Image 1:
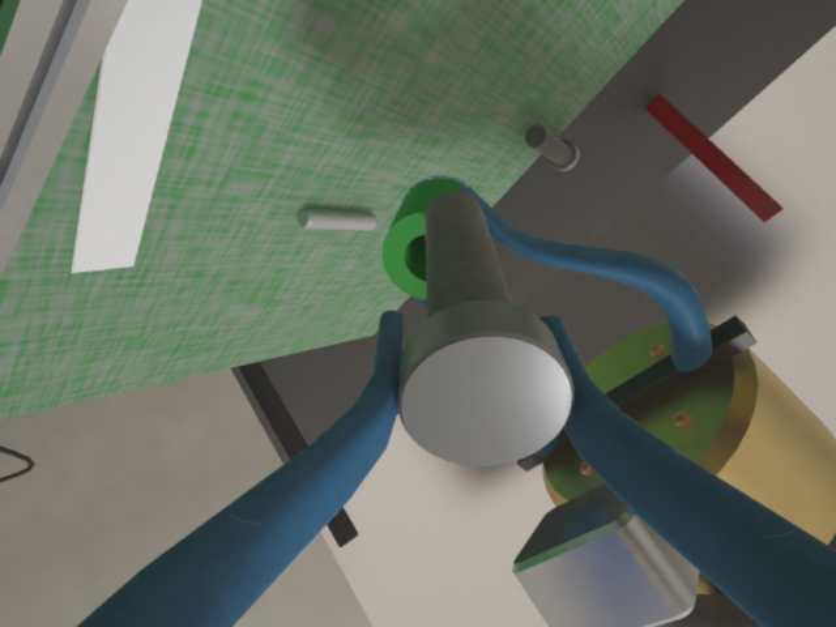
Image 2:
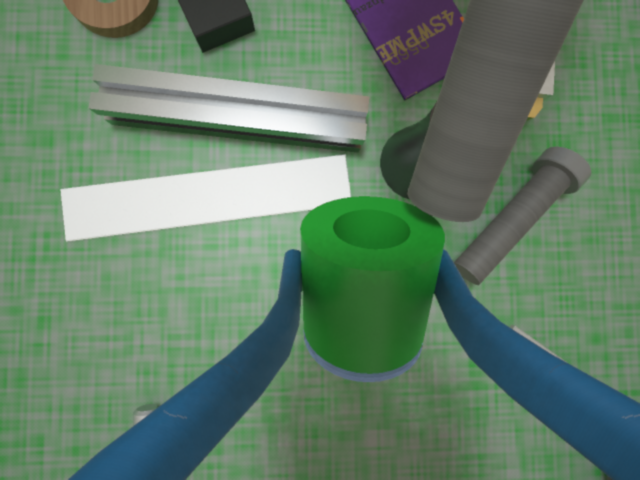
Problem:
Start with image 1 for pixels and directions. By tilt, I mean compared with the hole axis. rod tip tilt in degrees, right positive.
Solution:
-7

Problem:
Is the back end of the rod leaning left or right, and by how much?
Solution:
Right, 7°

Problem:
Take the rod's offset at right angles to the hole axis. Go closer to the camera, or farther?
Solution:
Farther.

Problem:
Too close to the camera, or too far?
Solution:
Too close.

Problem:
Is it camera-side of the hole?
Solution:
Yes.

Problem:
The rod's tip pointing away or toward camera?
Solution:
away

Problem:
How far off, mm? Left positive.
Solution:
-3.5 mm
